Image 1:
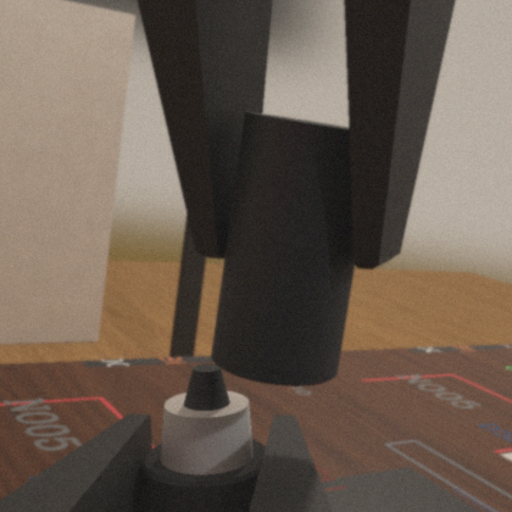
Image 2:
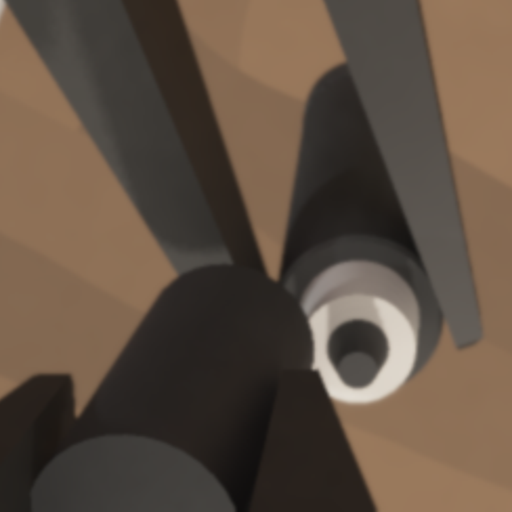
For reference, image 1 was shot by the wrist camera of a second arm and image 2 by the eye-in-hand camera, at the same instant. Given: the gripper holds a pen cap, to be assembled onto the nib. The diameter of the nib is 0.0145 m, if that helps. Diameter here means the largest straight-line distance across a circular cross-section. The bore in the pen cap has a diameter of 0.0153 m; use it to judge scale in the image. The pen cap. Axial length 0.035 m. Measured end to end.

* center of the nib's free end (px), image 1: (206, 367)
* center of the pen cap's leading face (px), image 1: (274, 364)
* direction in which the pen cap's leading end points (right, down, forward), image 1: [-0.16, 0.98, 0.14]
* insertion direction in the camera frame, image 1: [-0.02, 0.99, 0.13]
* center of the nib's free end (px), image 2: (357, 371)
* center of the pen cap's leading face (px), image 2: (229, 343)
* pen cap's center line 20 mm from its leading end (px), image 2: (181, 440)
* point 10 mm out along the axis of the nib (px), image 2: (356, 413)
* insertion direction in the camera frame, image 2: [-0.02, -0.19, 0.98]
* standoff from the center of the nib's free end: 3.3 mm
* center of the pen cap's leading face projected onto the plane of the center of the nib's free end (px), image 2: (232, 331)
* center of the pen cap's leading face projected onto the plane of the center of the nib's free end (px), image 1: (274, 386)
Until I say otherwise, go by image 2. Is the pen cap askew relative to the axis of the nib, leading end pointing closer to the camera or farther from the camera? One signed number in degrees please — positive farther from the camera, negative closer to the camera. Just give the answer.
-3
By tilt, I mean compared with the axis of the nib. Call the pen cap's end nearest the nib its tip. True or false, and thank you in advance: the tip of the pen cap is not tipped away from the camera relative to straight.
True
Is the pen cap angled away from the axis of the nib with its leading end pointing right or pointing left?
right
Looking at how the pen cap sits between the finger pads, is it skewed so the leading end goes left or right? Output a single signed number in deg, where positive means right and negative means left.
8
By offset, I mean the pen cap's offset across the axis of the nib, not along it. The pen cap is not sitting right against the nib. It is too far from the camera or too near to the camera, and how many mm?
Too near to the camera, by 3.1 mm.
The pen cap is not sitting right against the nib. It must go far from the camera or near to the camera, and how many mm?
Far from the camera, by 3.1 mm.
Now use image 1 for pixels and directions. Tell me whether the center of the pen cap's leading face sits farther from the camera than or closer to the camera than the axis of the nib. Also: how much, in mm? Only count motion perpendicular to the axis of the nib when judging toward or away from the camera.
10.2 mm closer
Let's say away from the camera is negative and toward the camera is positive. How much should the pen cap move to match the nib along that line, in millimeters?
-10.2 mm
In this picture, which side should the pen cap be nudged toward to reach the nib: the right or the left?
It should be nudged toward the left.
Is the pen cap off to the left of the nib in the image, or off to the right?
It's off to the right.
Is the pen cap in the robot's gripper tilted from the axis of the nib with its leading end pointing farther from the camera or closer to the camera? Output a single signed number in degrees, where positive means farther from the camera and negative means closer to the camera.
1
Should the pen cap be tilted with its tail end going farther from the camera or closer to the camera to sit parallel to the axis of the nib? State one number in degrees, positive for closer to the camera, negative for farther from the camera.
-1
